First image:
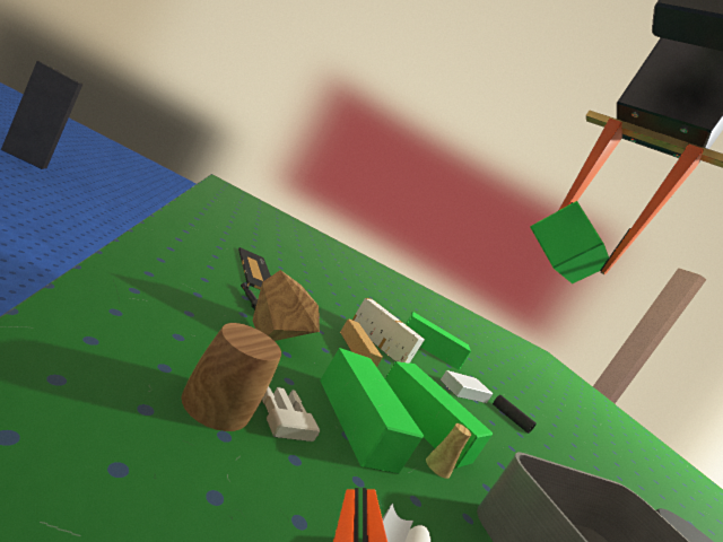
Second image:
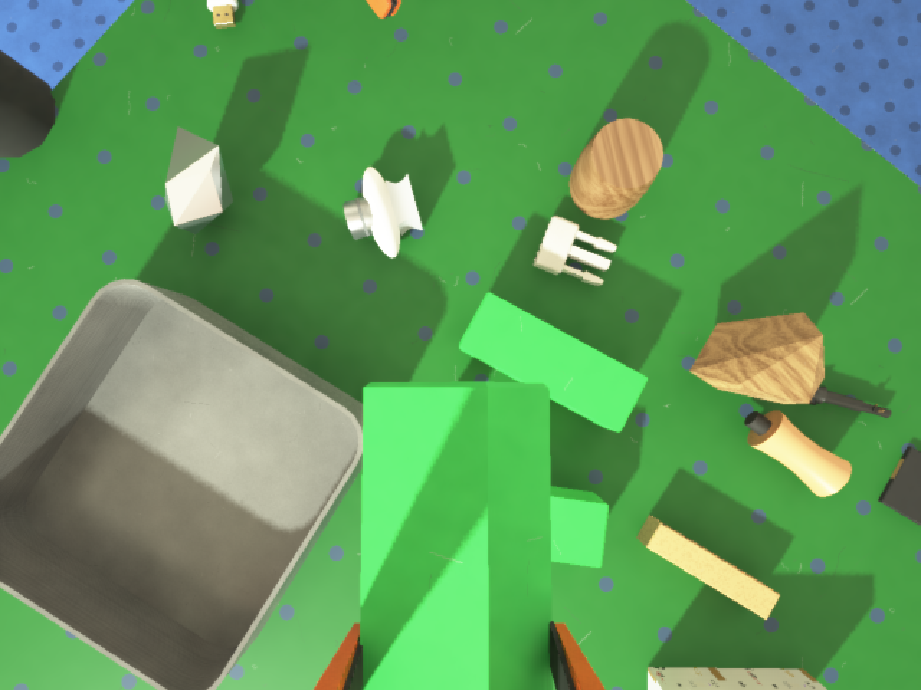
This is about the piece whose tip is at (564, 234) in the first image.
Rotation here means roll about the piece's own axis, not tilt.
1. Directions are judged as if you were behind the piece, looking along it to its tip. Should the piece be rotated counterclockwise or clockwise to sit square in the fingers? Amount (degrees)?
clockwise, 31°
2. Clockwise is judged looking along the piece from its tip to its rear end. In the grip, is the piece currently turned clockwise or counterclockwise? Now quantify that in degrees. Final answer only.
clockwise, 31°
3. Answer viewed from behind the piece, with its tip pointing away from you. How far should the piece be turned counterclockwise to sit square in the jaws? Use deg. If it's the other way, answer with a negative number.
-31
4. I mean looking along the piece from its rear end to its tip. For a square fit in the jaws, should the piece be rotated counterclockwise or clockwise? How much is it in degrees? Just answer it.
clockwise, 31°
